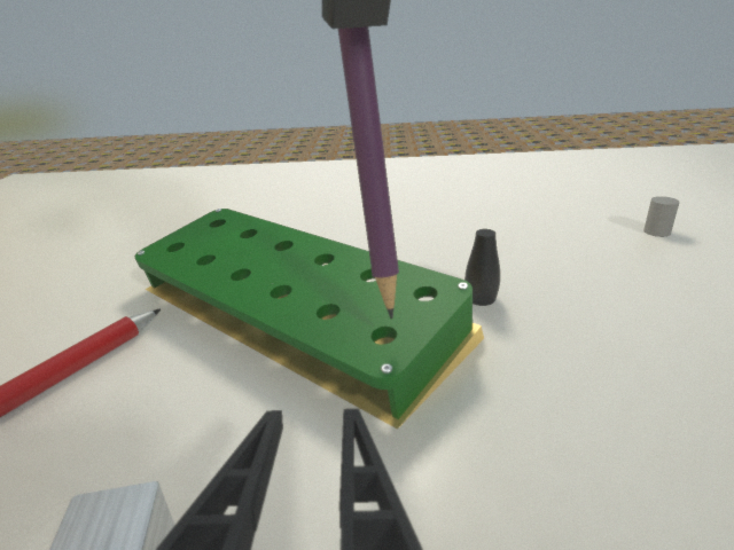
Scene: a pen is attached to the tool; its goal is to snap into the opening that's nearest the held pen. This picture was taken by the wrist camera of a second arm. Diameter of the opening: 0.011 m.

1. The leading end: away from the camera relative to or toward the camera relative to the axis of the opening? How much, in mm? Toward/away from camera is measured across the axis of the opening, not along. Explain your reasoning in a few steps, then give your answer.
Leading end at [391, 318], opening at [383, 335]
Gap along the axis ≈ 10.4 mm
Pushed straight in, it lands at [394, 337]
Its miss has a component of 4.3 px toward the camera
Scale that way ≈ 1.64 px/mm
Offset = 4.3 / 1.64 = 2.6 mm
So: Toward, 2.6 mm
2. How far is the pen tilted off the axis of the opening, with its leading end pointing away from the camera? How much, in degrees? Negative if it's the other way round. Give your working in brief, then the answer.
If it were straight, the pen would be seen about 50° from end-on
It's seen about 69° from end-on
Its tail end leans 69 - 50 = 19° away from the camera, so its leading end points toward the camera
So: -19
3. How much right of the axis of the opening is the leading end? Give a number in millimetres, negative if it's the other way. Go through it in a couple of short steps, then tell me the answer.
Leading end at [391, 318], opening at [383, 335]
Gap along the axis ≈ 10.4 mm
Pushed straight in, it lands at [394, 337]
Its miss has a component of 10.0 px right
Scale that way ≈ 2.43 px/mm
Offset = 10.0 / 2.43 = 4.1 mm
So: 4.1
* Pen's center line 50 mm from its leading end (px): [374, 192]
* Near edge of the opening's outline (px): [385, 344]
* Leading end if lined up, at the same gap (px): [380, 315]
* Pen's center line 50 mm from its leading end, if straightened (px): [374, 205]
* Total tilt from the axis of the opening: 19 degrees
